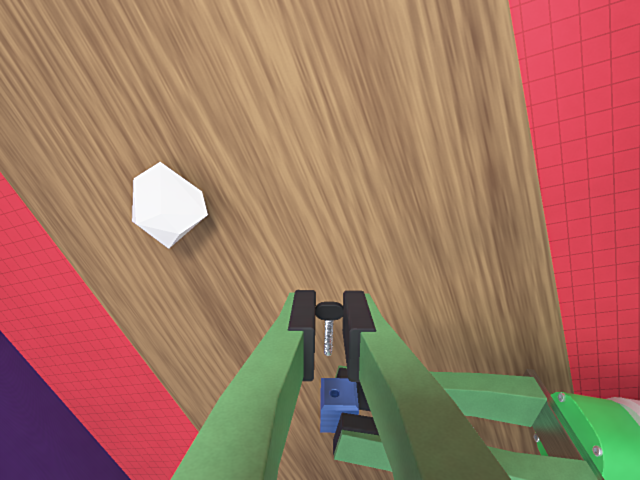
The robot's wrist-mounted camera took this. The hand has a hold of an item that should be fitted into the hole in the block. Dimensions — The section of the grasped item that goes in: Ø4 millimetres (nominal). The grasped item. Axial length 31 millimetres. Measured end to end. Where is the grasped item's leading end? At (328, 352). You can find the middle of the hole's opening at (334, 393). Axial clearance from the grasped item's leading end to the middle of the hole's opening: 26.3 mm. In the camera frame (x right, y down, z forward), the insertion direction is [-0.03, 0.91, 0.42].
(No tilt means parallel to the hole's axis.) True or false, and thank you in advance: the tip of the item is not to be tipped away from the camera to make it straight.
True
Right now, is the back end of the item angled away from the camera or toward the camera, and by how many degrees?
Toward the camera, 6 degrees
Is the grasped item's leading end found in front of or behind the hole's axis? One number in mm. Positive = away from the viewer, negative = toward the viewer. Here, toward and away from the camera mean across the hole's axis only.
-0.8
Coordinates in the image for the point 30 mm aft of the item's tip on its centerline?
(329, 304)
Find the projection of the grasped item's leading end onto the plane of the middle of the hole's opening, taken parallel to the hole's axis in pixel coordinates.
(326, 393)
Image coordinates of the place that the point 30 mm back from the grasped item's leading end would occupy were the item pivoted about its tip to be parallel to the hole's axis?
(330, 300)
